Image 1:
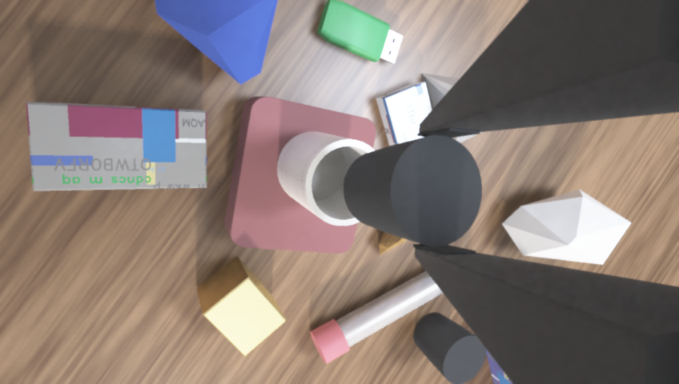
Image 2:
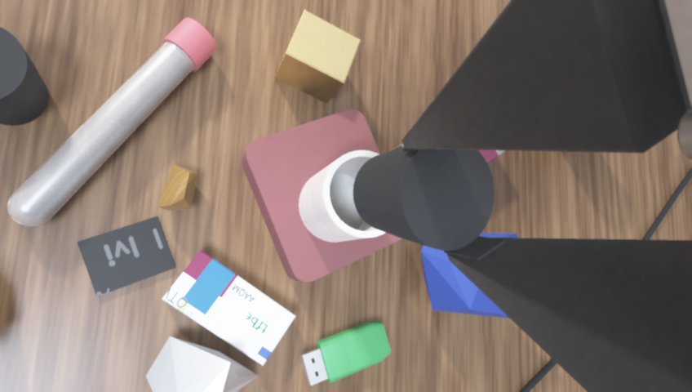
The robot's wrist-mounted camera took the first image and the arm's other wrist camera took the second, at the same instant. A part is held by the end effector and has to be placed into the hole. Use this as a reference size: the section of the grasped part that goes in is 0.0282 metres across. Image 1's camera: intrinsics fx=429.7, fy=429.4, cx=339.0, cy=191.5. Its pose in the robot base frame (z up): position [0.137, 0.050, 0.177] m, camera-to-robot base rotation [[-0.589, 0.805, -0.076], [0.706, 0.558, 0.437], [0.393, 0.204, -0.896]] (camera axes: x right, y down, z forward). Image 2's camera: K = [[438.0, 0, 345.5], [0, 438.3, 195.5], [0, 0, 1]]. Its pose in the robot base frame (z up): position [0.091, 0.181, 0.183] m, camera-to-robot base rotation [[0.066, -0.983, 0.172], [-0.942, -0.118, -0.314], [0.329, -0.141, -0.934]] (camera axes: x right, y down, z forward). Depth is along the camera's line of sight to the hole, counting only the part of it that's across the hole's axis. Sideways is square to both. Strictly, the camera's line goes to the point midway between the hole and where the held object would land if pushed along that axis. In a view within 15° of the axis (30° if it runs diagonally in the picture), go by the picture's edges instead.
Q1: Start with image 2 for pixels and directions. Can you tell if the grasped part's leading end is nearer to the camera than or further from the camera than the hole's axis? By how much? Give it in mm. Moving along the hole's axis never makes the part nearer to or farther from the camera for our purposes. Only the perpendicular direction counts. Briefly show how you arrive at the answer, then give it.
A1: Image 2: leading end at [387, 192], hole at [365, 193]
Image 1: leading end at [377, 188], hole at [347, 183]
Let g be the gap along the axis, d the offset away from image 2's camera, and s the offset downward in image 2
s ≈ 2.4 mm
In image 2 it looks 7.0 mm out along the axis: 0.4 g + 0.92 d - 0.02 s = 7.0
In image 1 it looks 10.2 mm out along the axis: 0.45 g - 0.87 d - 0.2 s = 10.2
Solving: g = 20.9 mm, d = -1.4 mm
Answer: 1.4 mm nearer
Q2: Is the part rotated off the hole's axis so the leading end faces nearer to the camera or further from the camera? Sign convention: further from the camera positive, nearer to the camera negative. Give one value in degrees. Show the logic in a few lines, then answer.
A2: Leading end at [387, 192]
30 mm back along its center line: [442, 193]
If it were straight, that would be at [434, 175]
The difference has a component of 2.2 px further from the camera
At about 3.2 px/mm, that's 2.2 / 3.2 = 0.7 mm
Its back end leans asin(0.7 / 30) = 1° that way, so its leading end points nearer to the camera
Answer: -1
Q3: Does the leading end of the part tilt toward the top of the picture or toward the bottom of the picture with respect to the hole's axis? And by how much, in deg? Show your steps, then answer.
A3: Leading end at [387, 192]
30 mm back along its center line: [442, 193]
If it were straight, that would be at [434, 175]
The difference has a component of 20.1 px toward the bottom of the picture
At about 3.72 px/mm, that's 20.1 / 3.72 = 5.4 mm
Its back end leans asin(5.4 / 30) = 10° that way, so its leading end points toward the top of the picture
Answer: 10° up
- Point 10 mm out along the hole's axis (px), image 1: [358, 188]
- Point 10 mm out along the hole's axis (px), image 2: [376, 189]
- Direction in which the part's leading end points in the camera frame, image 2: [-0.41, -0.02, 0.91]
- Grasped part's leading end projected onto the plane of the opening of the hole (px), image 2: [364, 200]
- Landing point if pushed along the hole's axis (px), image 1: [351, 178]
